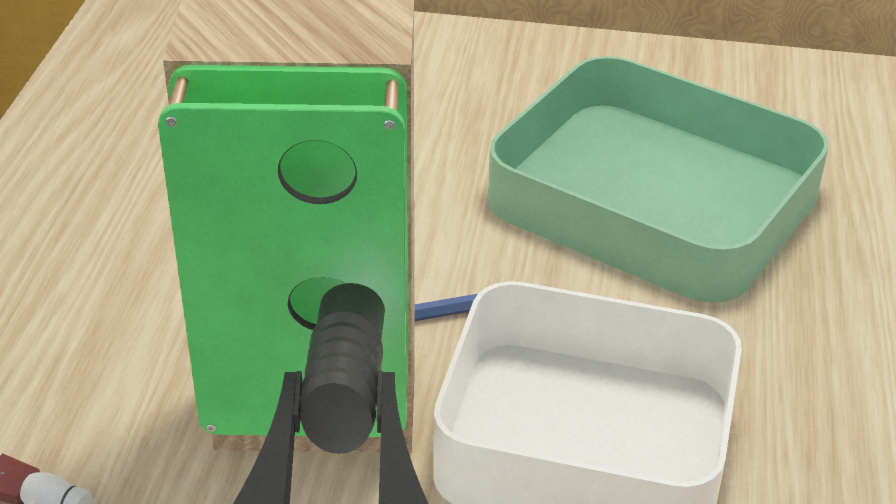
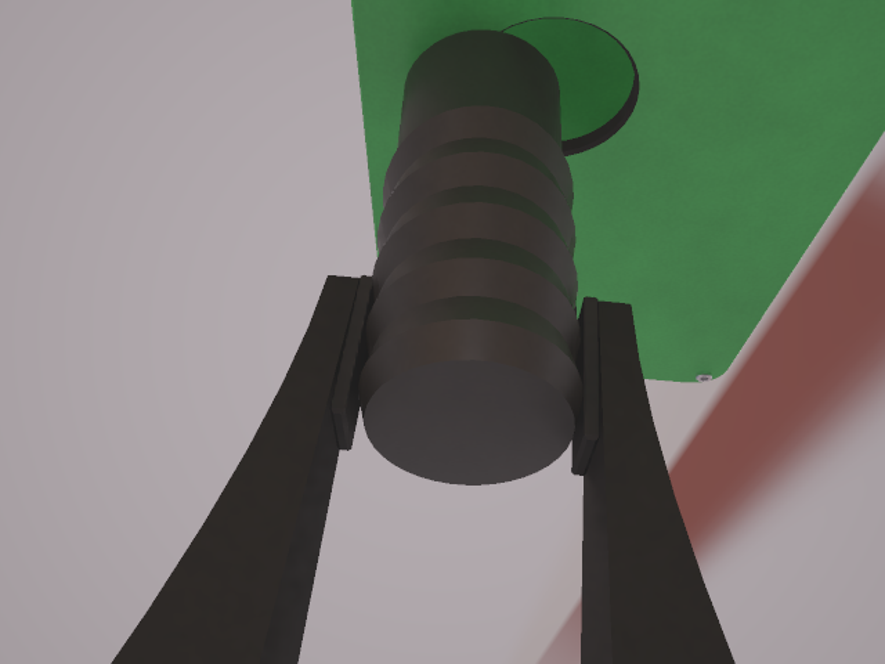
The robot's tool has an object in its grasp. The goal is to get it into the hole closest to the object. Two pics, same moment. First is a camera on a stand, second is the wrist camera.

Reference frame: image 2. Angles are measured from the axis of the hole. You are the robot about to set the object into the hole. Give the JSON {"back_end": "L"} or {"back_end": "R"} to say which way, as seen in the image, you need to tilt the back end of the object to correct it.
{"back_end": "L"}
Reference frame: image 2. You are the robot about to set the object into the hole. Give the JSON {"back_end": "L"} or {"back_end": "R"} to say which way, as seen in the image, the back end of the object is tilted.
{"back_end": "R"}
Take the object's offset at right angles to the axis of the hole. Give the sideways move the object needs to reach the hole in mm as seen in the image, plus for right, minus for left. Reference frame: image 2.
+12 mm
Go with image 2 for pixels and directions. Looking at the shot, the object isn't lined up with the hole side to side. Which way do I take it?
Right
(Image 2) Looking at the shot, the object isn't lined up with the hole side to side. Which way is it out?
Left
